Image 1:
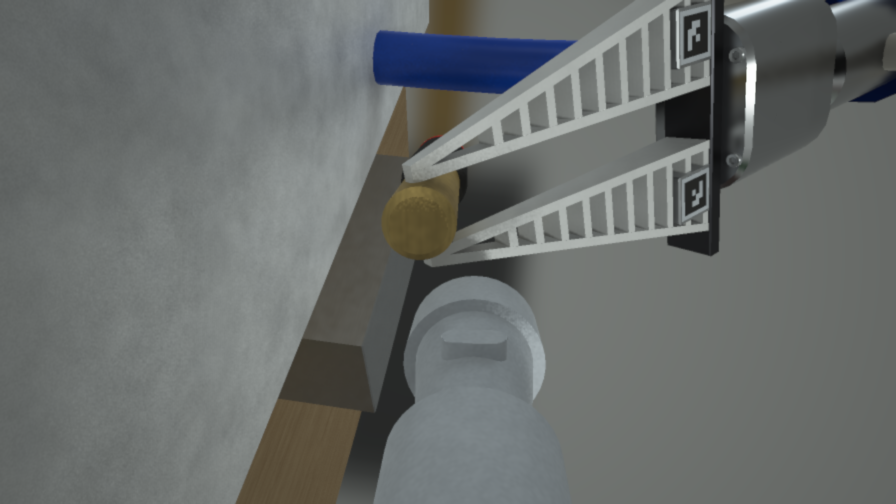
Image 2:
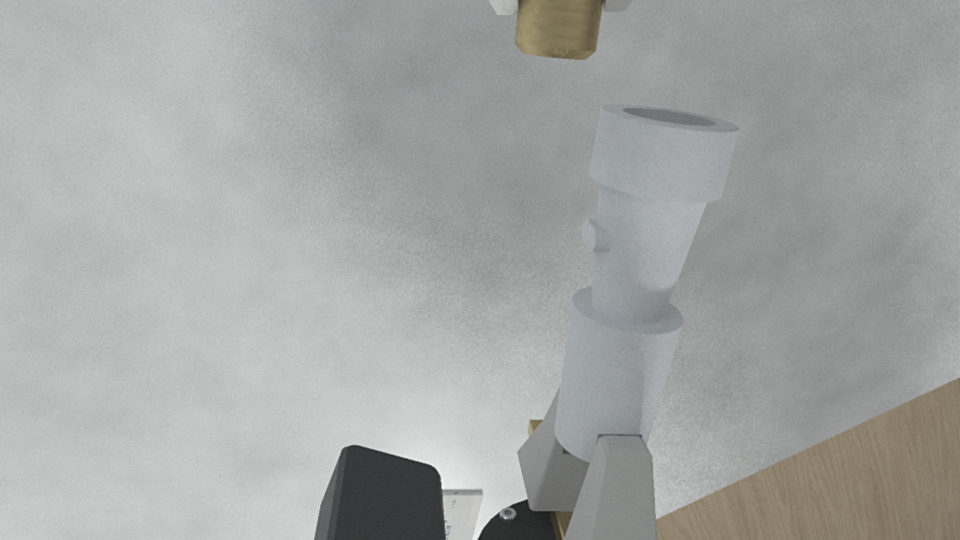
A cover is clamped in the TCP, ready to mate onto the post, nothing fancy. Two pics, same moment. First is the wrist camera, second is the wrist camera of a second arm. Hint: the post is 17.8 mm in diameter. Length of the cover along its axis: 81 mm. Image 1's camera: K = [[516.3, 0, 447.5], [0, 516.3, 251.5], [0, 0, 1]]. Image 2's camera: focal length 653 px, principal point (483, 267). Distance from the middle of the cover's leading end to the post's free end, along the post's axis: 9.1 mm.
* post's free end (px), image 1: (418, 226)
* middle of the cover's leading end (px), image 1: (474, 334)
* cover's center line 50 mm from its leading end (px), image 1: (472, 494)
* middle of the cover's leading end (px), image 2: (668, 116)
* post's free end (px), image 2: (553, 56)
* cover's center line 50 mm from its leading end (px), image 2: (622, 329)
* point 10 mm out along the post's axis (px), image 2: (547, 103)
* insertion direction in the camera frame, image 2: [0.09, -0.93, -0.35]
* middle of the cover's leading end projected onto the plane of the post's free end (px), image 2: (677, 71)
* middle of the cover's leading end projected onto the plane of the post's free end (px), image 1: (473, 318)
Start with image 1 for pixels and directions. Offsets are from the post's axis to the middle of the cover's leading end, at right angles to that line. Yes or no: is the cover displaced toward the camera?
No
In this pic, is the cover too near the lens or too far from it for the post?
Too far
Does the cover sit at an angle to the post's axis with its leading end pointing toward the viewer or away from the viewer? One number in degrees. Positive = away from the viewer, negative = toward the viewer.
+1
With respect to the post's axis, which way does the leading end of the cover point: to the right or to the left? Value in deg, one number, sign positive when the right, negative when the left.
+1
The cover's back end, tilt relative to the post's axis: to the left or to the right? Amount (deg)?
left, 1°
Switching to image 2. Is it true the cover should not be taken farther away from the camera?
No
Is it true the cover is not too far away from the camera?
Yes
